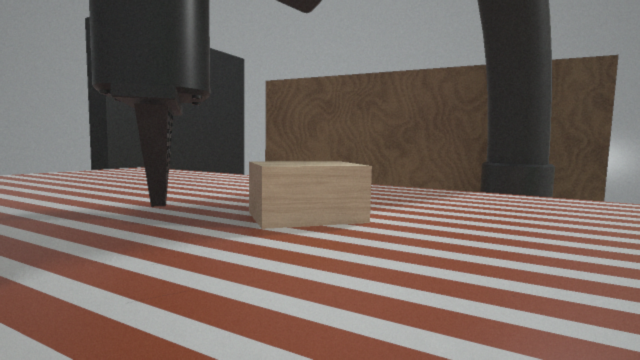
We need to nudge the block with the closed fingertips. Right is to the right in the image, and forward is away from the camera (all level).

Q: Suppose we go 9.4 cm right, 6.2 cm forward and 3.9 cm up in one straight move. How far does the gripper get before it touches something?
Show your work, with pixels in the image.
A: Path of the gripper's tip: (158, 205) to (331, 138)
Height above the table: 0.7 cm to 4.6 cm
After 5.0 cm, a finger hits the block at (249, 161).
Answer: About 5.0 cm
